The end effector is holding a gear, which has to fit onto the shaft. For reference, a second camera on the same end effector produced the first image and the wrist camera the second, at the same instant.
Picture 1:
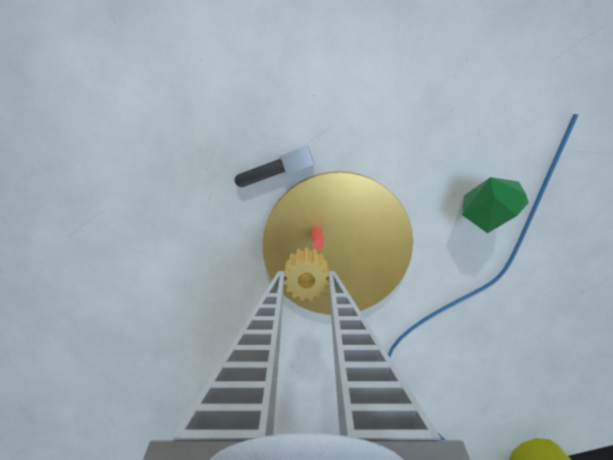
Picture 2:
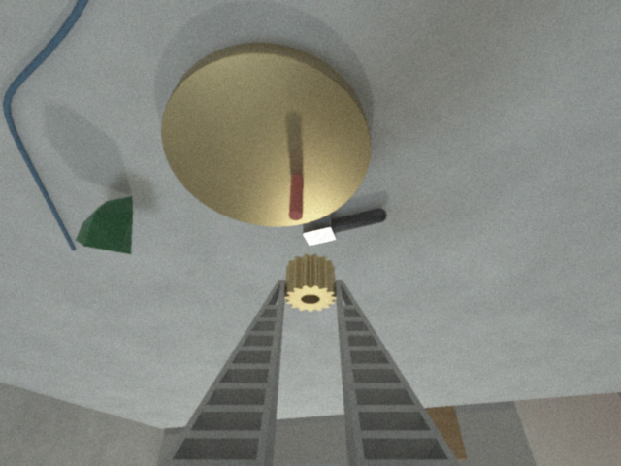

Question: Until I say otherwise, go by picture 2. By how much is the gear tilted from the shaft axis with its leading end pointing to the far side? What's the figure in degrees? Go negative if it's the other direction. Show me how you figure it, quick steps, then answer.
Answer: Leading end at [310, 267]
10 mm back along its center line: [310, 284]
If it were straight, that would be at [310, 284]
The difference has a component of 0.0 px to the far side
At about 1.09 px/mm, that's 0.0 / 1.09 = 0.0 mm
Its back end leans asin(0.0 / 10) = 0° that way
Answer: 0
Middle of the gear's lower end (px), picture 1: [306, 267]
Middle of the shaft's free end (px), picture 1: [318, 244]
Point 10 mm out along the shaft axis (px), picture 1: [319, 249]
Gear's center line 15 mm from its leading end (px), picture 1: [306, 278]
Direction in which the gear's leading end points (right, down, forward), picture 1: [0.00, -0.28, 0.96]
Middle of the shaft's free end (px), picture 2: [295, 215]
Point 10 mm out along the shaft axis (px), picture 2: [295, 229]
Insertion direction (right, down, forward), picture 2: [0.00, -0.77, 0.64]
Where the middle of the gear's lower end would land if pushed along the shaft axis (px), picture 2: [310, 214]
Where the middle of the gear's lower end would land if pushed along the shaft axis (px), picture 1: [306, 246]
